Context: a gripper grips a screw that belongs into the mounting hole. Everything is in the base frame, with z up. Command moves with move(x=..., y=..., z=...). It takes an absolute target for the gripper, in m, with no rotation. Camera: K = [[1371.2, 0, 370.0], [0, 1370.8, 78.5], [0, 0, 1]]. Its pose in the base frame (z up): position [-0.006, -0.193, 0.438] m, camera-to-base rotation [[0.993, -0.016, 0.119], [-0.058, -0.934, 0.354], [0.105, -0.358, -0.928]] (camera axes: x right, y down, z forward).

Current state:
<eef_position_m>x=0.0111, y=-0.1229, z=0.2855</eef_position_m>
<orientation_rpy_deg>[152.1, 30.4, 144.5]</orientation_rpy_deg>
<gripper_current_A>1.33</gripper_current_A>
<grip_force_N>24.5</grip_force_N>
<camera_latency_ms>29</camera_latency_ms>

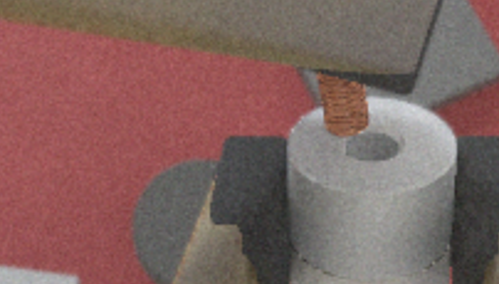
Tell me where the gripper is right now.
x=0.0111, y=-0.1229, z=0.2855
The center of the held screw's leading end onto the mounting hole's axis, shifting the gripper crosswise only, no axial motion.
move(x=0.0139, y=-0.1257, z=0.2877)
